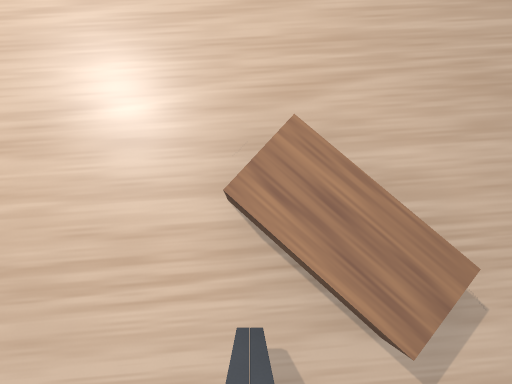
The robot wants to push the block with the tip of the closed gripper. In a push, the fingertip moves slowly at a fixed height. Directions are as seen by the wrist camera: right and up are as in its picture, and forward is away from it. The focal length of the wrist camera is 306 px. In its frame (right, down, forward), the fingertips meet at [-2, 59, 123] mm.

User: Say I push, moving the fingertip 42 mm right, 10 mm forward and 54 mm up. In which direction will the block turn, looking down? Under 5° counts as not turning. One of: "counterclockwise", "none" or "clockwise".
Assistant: clockwise

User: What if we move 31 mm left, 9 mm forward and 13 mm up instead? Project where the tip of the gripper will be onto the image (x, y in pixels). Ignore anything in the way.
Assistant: [178, 300]

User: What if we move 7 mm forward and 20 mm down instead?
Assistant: [250, 379]
